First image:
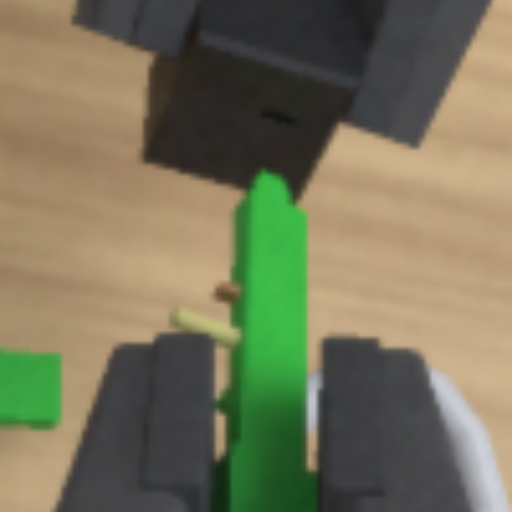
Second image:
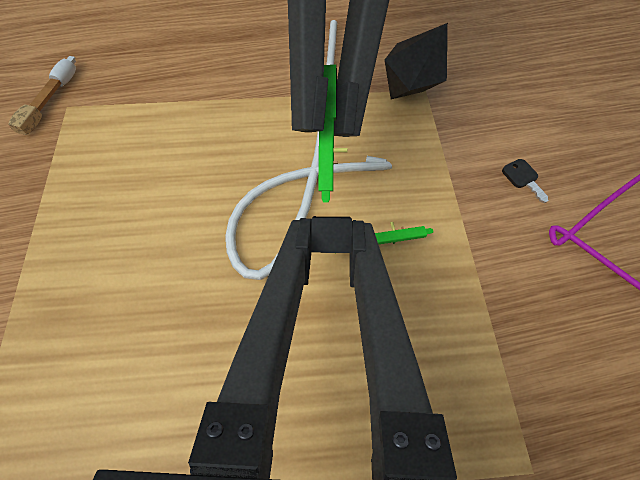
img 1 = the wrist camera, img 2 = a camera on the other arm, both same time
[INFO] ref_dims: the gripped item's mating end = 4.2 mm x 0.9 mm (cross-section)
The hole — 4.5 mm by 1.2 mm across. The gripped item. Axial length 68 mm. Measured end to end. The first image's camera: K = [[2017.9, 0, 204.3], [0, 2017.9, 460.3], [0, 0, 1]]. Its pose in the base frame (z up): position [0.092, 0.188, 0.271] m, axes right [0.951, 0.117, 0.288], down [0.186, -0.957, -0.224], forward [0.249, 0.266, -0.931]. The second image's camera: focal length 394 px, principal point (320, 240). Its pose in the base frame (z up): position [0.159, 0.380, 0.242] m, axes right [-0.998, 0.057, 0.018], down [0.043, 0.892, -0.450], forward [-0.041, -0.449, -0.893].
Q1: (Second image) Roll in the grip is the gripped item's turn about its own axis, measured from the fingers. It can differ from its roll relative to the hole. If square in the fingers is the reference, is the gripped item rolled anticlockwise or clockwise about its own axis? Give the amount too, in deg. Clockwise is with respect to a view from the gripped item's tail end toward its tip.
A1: Can't tell exactly from this view: somewhere between 60 deg clockwise and 21 deg clockwise. A closer look or another angle would help.

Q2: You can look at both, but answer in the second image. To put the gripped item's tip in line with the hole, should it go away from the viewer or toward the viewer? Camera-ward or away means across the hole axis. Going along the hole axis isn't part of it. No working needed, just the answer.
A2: Toward

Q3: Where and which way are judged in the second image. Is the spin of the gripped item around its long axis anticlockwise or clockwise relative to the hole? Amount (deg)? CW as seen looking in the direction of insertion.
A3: Hard to tell from this view: somewhere between 24 deg clockwise and 15 deg anticlockwise. I'd look again from closer, or from another side.
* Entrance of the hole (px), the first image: (278, 118)
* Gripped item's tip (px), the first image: (271, 177)
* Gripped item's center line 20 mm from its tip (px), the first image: (268, 309)
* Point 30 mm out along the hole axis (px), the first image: (275, 313)
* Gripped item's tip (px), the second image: (325, 202)
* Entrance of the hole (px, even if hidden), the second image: (325, 217)
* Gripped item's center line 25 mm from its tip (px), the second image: (326, 152)
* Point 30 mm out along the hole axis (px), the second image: (326, 156)
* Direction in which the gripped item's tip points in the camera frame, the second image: [-0.01, 1.00, -0.03]
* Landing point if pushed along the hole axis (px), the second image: (325, 217)
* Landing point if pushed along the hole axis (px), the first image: (272, 131)

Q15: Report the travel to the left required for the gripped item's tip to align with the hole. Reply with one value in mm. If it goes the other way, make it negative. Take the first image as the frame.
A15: -0.7
